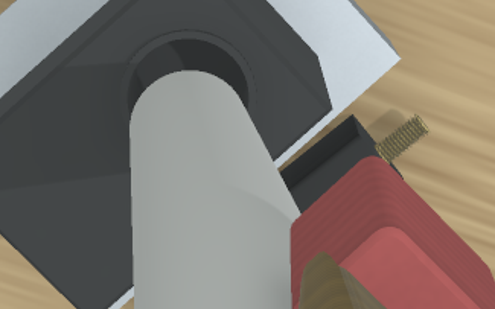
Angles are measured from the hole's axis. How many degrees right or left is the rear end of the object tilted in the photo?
5° right.

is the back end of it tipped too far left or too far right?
right

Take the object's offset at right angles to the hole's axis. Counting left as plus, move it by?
0.7 mm

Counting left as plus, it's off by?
-0.7 mm

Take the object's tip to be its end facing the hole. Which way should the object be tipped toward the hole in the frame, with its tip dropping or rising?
rising

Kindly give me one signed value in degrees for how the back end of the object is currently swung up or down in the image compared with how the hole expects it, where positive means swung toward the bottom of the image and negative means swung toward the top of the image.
-4°

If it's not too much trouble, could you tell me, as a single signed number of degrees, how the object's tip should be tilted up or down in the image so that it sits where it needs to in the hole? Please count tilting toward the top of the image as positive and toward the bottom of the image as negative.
+4°

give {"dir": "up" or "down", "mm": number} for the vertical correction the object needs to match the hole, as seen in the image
{"dir": "up", "mm": 1.9}

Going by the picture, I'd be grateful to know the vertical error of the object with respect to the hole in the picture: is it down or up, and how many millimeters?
Down, 1.9 mm

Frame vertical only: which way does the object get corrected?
Toward the top
